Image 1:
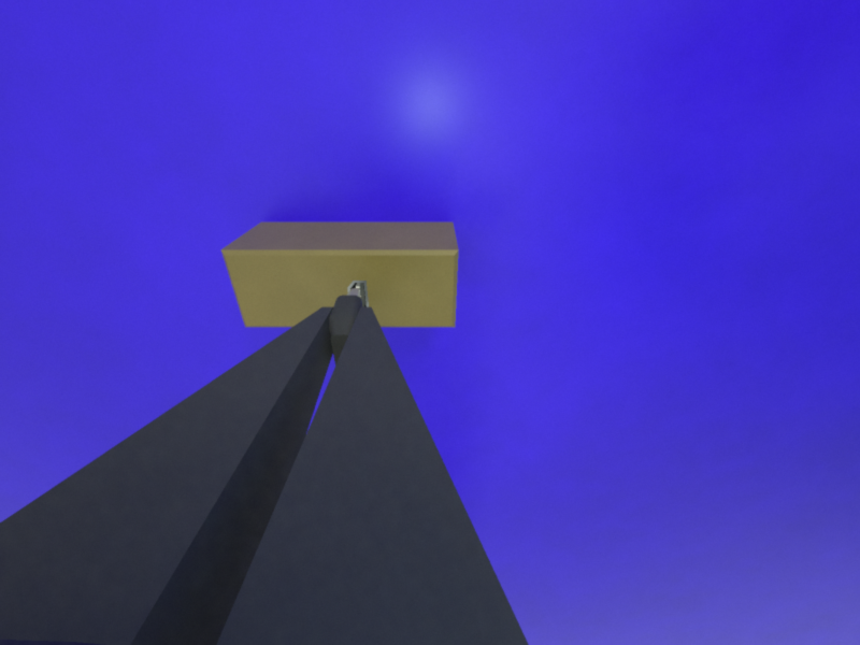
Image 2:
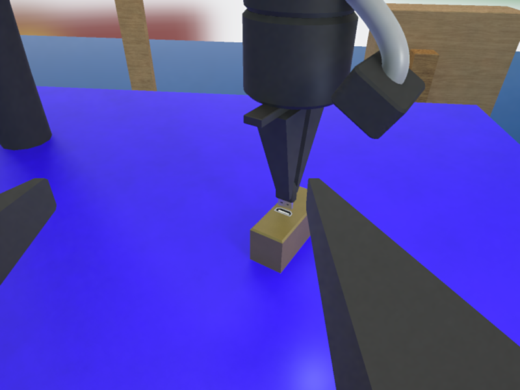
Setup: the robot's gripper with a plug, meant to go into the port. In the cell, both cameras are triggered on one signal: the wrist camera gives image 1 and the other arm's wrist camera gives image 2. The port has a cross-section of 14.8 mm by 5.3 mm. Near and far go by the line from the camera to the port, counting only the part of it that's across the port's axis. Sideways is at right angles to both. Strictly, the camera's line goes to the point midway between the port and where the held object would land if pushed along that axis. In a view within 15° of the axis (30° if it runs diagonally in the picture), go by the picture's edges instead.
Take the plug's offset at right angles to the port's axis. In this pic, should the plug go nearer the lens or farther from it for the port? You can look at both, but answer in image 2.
Farther
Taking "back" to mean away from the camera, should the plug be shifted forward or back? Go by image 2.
back
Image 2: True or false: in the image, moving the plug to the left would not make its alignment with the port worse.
True
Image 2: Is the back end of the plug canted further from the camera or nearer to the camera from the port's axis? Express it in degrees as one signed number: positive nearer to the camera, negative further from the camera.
2
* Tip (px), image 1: [355, 305]
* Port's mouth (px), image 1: [358, 300]
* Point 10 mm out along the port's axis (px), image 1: [353, 314]
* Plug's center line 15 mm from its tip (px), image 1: [349, 328]
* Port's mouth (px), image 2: [283, 211]
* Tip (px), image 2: [285, 206]
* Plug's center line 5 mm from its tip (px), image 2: [285, 201]
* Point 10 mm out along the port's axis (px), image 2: [284, 202]
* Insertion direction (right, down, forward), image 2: [-0.01, 0.82, 0.57]
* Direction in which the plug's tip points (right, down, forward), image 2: [0.03, 0.80, 0.60]
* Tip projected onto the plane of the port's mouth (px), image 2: [285, 212]
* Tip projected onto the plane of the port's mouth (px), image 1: [358, 296]
